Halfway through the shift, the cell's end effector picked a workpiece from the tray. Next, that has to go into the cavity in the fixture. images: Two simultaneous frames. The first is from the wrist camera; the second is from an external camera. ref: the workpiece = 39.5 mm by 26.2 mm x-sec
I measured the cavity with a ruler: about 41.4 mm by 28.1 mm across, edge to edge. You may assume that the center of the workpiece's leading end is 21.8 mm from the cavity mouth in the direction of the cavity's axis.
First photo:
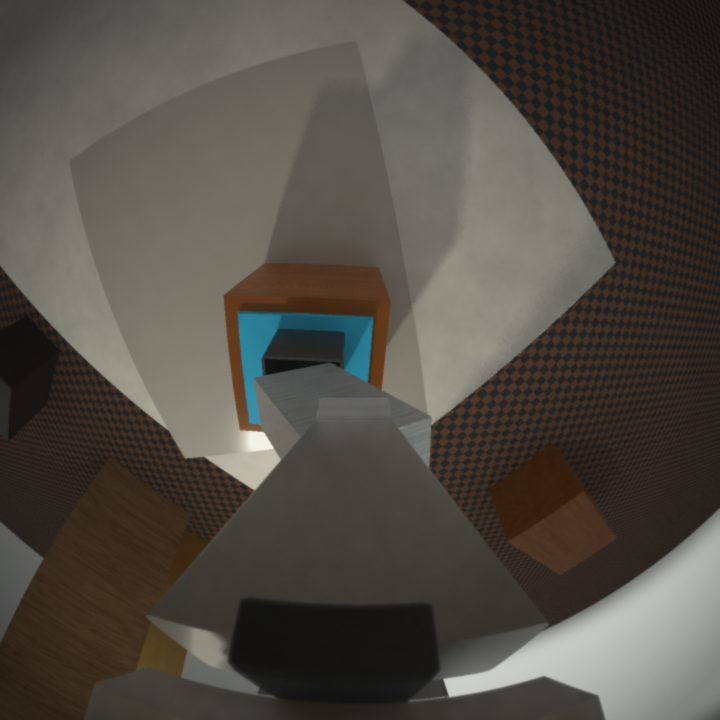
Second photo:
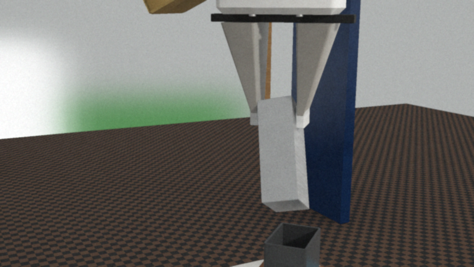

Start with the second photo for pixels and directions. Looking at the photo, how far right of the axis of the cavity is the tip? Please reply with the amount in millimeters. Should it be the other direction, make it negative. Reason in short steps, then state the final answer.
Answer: Tip at (286, 206), cavity at (293, 235)
Gap along the axis ≈ 21.8 mm
Pushed straight in, it lands at (285, 234)
Its miss has a component of 7.8 px left
Scale that way ≈ 1.36 px/mm
Offset = 7.8 / 1.36 = 5.7 mm
Answer: -5.7
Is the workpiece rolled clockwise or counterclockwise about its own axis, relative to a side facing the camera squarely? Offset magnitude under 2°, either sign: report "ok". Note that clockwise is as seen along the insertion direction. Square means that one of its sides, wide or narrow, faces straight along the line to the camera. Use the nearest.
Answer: clockwise
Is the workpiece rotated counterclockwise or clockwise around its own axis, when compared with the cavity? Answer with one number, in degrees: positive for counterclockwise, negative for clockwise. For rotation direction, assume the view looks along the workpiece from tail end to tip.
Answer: +4
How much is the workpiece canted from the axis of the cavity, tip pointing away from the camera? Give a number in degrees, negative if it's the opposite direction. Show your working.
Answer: If it were straight, the workpiece would be seen about 71° from end-on
It's seen about 101° from end-on
Its tail end leans 101 - 71 = 30° away from the camera, so its tip points towards the camera
Answer: -30
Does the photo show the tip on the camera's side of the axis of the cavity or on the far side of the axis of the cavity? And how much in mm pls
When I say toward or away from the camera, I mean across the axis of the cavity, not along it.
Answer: far side, 1.4 mm
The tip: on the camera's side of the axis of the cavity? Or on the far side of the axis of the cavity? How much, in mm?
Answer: far side, 1.4 mm
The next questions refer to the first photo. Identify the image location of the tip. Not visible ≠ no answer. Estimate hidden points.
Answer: (295, 395)
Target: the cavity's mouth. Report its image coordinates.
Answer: (302, 382)
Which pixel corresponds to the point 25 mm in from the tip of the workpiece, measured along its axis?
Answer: (314, 412)
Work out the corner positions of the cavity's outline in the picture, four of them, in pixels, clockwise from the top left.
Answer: (264, 358), (340, 362), (338, 405), (267, 401)
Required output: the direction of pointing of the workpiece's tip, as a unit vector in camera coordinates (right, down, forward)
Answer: [-0.48, -0.21, 0.85]
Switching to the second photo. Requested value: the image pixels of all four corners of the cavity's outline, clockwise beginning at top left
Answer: (283, 223), (318, 228), (304, 248), (266, 242)
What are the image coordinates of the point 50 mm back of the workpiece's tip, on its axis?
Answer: (282, 140)
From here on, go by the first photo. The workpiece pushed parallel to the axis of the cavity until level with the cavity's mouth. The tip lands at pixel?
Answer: (301, 373)
